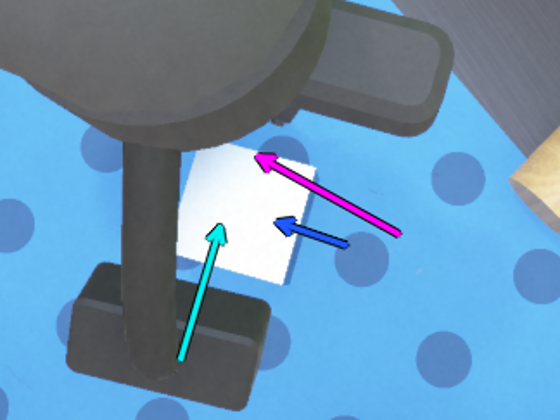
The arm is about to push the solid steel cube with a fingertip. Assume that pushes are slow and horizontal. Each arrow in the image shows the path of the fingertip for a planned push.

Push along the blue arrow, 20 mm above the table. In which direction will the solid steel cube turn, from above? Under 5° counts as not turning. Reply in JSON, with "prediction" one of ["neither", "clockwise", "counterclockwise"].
{"prediction": "neither"}
